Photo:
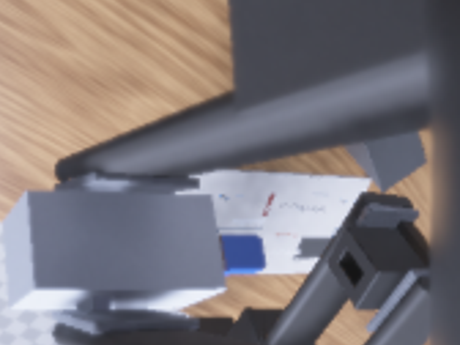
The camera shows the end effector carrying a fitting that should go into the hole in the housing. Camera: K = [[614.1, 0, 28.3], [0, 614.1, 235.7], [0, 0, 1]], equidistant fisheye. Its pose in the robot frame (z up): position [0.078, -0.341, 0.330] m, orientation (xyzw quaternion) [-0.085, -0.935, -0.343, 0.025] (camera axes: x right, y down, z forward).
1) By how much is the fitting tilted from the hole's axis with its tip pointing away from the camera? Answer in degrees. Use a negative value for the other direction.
5.6
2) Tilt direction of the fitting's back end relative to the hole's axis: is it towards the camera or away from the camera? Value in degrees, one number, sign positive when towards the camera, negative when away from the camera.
5.6
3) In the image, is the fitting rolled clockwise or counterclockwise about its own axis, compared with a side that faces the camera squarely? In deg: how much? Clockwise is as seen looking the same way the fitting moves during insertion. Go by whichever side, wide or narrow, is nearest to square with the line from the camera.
Hard to tell from this view: somewhere between 10.0 degrees counterclockwise and 42.0 degrees counterclockwise. A closer look or another angle would help.
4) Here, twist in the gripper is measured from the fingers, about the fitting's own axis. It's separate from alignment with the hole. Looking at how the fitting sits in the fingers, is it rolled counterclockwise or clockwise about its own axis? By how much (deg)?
Hard to tell from this view: probably between 9.0 degrees counterclockwise and 40.0 degrees counterclockwise. I'd look again from closer, or from another side.
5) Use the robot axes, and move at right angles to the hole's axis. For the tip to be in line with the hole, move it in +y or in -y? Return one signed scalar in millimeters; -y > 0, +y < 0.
-2.2
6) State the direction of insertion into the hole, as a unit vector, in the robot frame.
[-0.96, 0.29, -0.02]
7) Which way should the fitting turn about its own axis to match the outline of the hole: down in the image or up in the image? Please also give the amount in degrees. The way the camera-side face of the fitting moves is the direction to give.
Unclear from this view: probably between 55.0 degrees up and 24.0 degrees up. I'd look again from closer, or from another side.
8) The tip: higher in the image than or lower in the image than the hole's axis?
Higher
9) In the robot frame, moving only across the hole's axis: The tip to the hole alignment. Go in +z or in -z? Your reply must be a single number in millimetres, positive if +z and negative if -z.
0.9
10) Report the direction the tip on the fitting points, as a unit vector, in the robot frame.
[-0.94, 0.33, -0.11]
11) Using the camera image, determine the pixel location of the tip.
(261, 254)
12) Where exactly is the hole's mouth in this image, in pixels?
(350, 267)
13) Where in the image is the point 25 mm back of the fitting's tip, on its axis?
(152, 253)
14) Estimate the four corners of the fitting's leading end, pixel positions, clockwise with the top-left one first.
(254, 242), (262, 238), (267, 266), (259, 270)
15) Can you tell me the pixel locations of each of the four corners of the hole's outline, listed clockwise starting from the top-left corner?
(346, 248), (363, 273), (354, 287), (338, 262)
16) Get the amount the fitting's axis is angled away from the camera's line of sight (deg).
51.6
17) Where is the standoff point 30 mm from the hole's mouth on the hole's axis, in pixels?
(237, 265)
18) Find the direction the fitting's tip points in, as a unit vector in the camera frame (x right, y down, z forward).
[0.96, 0.02, 0.29]
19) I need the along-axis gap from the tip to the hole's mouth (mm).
25.1
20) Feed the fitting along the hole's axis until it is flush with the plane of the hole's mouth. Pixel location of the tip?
(353, 256)
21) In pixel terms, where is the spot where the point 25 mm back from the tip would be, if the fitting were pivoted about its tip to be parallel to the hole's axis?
(147, 251)
